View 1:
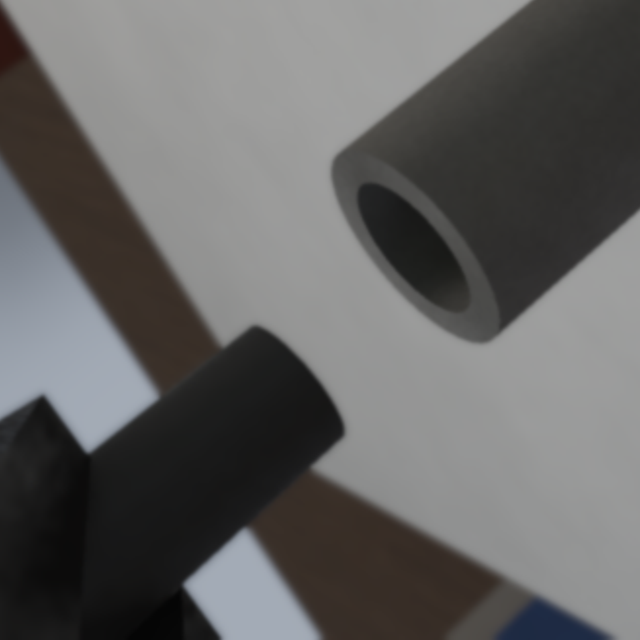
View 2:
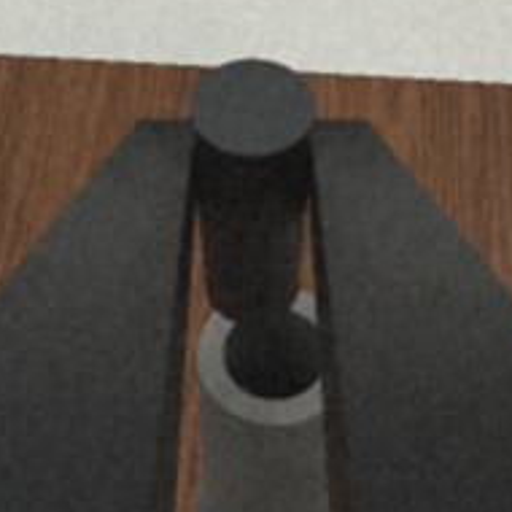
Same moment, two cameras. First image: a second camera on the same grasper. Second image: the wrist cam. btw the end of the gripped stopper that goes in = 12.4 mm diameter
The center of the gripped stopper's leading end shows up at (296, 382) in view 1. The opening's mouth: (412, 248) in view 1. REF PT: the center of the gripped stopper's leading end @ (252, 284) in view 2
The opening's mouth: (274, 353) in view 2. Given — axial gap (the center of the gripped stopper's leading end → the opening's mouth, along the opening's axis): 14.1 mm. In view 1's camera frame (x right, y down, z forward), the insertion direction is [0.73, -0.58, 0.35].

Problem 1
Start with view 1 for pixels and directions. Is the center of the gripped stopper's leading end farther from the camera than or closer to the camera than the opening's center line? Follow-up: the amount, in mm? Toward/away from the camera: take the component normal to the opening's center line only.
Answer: Farther, 2.1 mm
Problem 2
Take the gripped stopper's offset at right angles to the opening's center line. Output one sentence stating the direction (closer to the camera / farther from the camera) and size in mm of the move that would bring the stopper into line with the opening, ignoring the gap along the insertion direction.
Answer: Move it 2.1 mm closer to the camera.
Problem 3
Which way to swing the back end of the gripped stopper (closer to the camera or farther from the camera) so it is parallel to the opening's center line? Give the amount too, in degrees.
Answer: 0°
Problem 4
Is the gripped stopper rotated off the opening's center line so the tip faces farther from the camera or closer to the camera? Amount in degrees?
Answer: 0°
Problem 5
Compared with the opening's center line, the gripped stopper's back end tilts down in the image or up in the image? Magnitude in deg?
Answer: 0°
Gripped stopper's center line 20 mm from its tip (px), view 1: (100, 548)
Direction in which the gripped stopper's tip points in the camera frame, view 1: [0.73, -0.58, 0.35]
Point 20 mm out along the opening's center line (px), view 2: (276, 264)
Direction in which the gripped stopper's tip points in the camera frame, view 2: [0.00, 0.69, 0.72]
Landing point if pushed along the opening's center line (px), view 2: (252, 345)
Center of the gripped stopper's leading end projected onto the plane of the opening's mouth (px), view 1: (423, 274)
